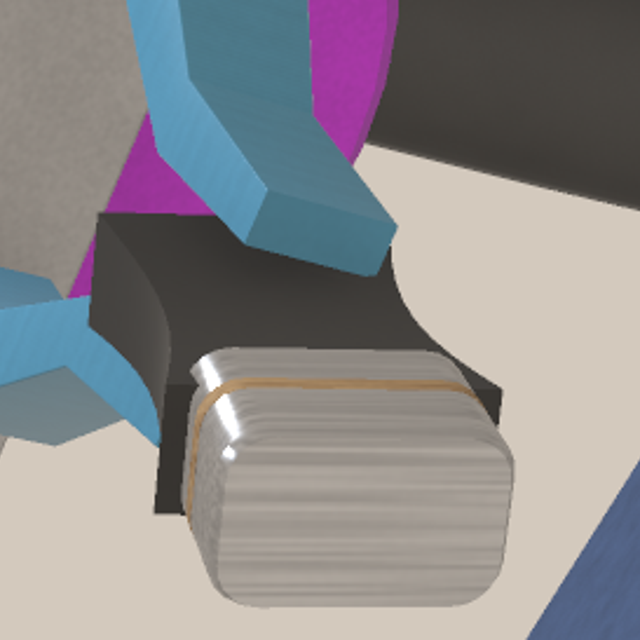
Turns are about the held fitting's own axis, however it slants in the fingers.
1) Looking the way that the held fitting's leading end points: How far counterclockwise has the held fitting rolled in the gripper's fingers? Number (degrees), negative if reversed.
-18

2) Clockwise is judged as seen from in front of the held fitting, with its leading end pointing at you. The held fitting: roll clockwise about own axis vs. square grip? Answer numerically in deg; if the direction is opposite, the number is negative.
-18

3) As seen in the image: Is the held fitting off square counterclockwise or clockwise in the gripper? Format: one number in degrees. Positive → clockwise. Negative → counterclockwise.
-18
